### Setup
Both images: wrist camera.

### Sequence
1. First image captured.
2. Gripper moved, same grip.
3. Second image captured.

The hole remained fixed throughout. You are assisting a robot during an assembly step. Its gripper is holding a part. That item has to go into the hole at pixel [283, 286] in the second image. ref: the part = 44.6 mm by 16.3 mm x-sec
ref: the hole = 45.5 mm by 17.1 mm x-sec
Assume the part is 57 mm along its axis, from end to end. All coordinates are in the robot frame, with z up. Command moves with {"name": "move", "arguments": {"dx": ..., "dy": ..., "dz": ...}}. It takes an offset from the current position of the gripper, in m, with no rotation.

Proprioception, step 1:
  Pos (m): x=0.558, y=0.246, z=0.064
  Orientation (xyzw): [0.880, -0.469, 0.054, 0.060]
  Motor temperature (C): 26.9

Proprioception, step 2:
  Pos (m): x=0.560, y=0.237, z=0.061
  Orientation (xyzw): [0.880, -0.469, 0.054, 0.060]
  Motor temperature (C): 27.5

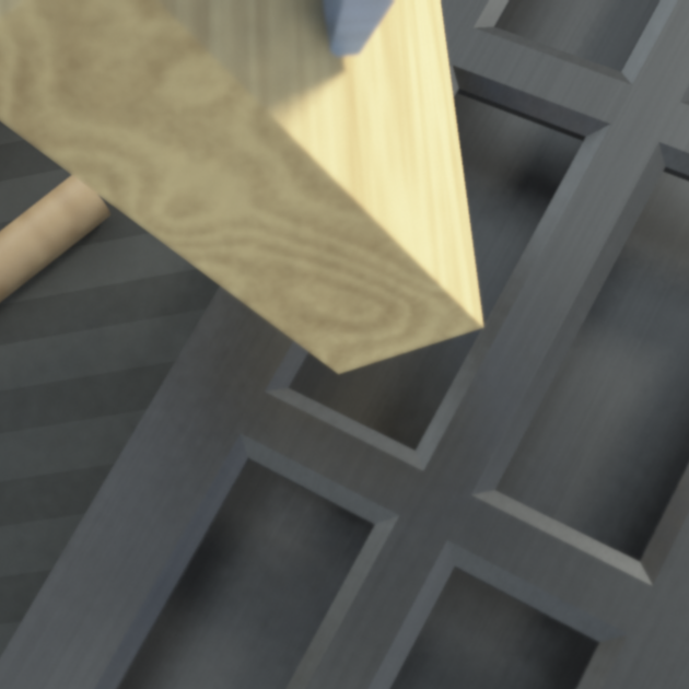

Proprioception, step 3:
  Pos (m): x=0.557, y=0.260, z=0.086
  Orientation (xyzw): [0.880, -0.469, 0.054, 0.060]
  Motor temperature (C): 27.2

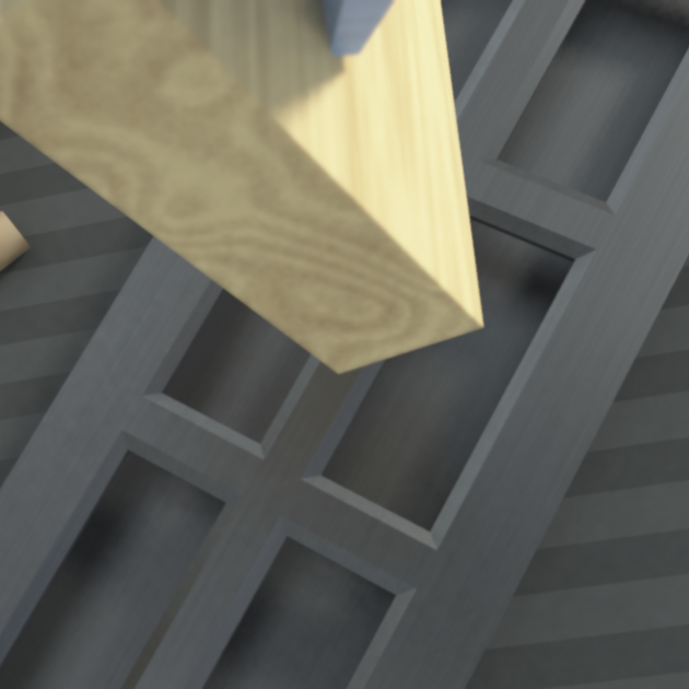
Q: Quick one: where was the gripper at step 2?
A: x=0.560, y=0.237, z=0.061
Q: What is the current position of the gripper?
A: x=0.557, y=0.260, z=0.086
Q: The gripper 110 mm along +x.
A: {"name": "move", "arguments": {"dx": 0.110, "dy": 0.000, "dz": 0.000}}
